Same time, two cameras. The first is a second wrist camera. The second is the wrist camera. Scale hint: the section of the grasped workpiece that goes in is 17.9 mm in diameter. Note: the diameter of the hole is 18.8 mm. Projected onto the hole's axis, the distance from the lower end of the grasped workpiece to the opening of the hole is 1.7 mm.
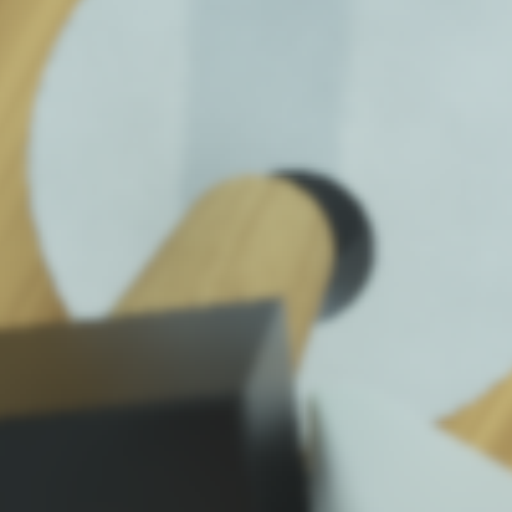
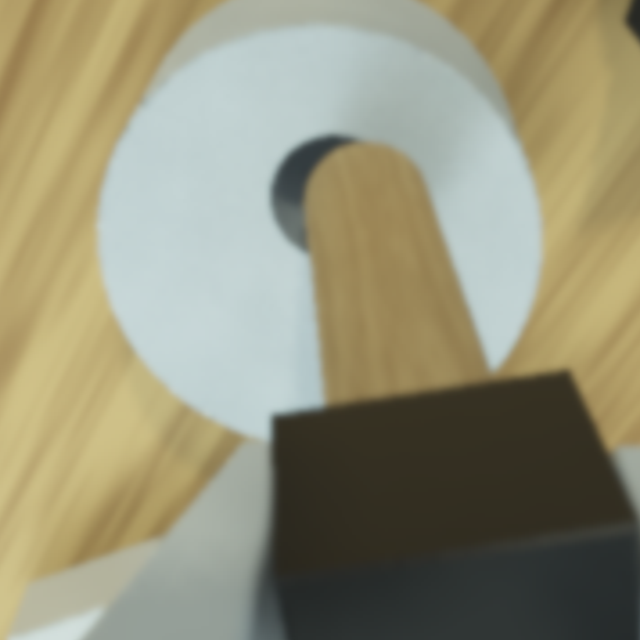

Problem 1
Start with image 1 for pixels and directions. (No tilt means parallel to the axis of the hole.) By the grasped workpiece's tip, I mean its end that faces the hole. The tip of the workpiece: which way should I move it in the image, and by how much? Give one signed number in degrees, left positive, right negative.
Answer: 4.3°
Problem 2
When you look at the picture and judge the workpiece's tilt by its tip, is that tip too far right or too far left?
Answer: The tip is too far right.
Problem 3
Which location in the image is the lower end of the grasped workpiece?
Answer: (254, 252)
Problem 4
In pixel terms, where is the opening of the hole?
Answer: (295, 249)
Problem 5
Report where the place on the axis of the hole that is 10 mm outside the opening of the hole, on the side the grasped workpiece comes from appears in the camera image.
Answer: (294, 267)
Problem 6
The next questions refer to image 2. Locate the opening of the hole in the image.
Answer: (334, 199)
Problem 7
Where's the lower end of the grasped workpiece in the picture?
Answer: (367, 204)
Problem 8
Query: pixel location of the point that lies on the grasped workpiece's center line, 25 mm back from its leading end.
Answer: (381, 271)
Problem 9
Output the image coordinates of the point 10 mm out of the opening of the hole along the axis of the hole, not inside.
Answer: (333, 224)
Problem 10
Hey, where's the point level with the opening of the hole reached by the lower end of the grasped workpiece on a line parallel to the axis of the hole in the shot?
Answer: (367, 200)
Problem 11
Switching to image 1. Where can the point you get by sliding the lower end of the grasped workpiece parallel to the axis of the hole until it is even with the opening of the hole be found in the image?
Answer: (254, 249)
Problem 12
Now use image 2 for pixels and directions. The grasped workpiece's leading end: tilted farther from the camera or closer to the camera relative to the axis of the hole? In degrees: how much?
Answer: 0.3 deg farther
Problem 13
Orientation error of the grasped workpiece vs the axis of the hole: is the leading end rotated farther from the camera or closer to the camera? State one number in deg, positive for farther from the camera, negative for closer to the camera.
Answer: 0.3
